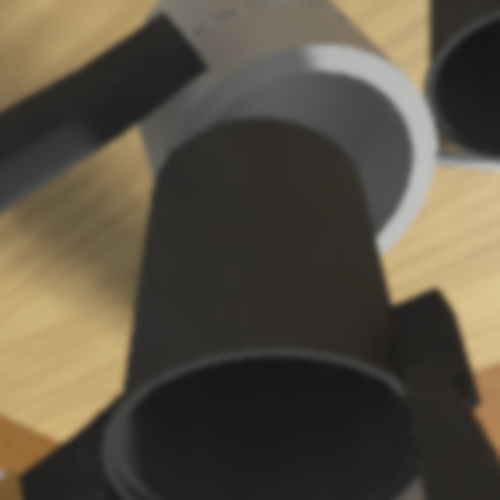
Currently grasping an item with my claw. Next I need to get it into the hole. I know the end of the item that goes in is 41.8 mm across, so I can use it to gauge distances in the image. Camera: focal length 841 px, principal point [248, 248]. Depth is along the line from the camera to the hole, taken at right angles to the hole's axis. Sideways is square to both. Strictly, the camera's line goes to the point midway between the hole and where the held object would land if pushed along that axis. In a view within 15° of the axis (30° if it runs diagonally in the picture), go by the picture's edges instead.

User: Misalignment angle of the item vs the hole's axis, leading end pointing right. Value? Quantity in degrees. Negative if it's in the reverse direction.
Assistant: 14

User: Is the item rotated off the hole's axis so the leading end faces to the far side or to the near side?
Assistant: Near side

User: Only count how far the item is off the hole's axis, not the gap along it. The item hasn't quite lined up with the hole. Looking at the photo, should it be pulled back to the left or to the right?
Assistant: It should be pulled back to the right.
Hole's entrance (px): [302, 181]
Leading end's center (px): [257, 207]
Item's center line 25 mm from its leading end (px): [262, 299]
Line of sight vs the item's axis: 40°
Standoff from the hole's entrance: 5.3 mm
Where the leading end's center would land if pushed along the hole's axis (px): [251, 193]
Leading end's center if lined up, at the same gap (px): [310, 195]
